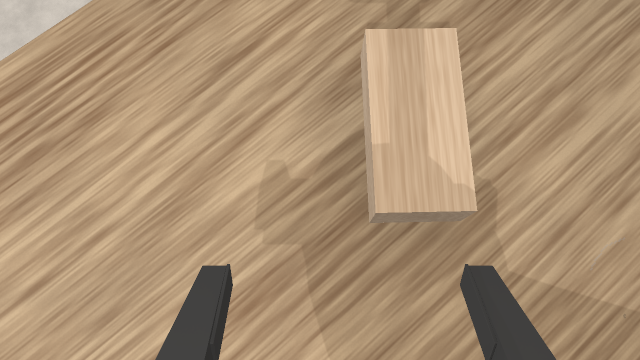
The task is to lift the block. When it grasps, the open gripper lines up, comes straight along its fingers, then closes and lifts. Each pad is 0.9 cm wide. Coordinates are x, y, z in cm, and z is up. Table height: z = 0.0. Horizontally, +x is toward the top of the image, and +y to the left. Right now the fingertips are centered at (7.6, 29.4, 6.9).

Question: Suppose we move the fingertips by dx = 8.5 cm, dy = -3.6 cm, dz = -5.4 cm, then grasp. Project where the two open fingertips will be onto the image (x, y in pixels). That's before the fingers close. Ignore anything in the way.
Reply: (338, 95) and (488, 95)

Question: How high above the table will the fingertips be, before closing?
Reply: 1.5 cm

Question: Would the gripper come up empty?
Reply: No

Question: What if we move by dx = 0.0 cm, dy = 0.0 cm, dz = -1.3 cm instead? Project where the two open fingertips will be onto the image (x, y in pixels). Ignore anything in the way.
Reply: (238, 277) and (450, 277)
